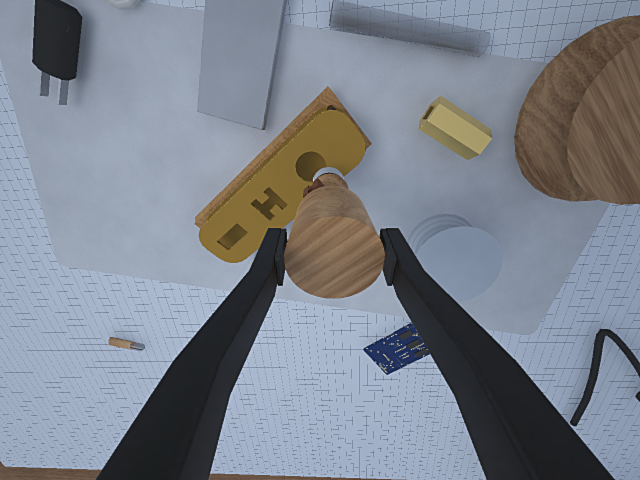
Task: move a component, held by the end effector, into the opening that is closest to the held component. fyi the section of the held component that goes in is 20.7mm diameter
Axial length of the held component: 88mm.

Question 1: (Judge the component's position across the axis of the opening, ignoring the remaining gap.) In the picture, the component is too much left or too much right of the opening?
Too much right
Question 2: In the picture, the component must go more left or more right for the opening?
More left
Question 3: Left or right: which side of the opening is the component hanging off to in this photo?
right
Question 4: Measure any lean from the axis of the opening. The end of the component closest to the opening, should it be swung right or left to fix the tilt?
It should be swung left.
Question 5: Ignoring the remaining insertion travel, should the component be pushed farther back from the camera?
No.
